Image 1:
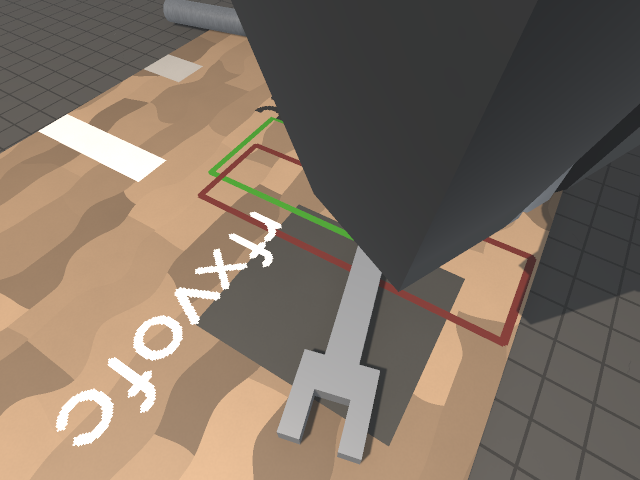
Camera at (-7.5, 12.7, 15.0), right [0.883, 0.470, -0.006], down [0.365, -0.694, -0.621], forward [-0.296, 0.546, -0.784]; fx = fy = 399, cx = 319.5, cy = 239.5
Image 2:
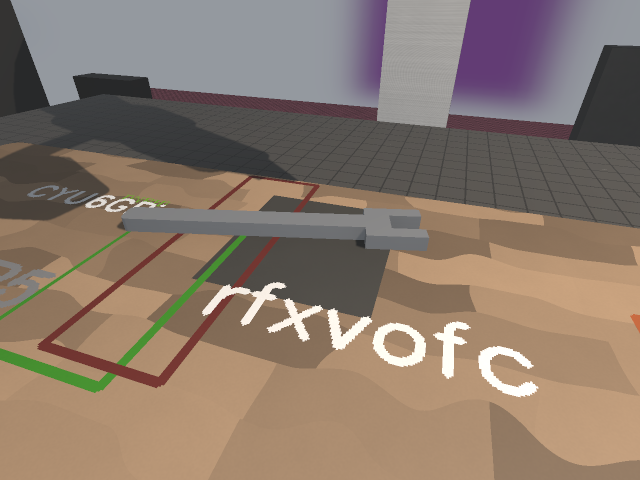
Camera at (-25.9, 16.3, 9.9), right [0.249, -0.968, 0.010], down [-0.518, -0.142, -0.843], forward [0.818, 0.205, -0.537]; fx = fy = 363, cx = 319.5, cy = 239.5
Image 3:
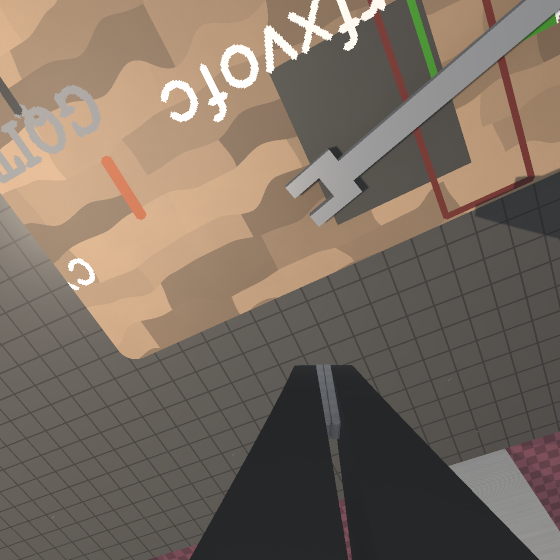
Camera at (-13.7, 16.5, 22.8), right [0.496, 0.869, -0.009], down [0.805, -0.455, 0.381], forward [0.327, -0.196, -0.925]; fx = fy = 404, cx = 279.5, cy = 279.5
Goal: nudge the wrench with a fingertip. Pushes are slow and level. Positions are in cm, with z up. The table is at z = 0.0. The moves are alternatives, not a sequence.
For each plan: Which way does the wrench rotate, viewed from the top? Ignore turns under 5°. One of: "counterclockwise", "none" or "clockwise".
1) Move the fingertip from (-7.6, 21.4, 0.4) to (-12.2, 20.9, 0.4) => clockwise
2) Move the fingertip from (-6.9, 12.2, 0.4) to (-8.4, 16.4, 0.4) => none
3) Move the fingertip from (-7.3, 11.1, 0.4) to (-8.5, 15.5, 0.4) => none
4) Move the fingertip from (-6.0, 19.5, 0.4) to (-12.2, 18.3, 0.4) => clockwise
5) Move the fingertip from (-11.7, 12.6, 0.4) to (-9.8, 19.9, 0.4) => counterclockwise
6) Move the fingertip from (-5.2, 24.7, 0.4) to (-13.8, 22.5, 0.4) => counterclockwise
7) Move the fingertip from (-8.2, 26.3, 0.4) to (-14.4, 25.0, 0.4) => counterclockwise
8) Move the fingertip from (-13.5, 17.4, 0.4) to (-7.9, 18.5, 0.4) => counterclockwise
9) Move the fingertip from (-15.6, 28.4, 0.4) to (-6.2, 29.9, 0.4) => clockwise
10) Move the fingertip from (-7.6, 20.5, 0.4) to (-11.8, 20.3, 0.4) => clockwise
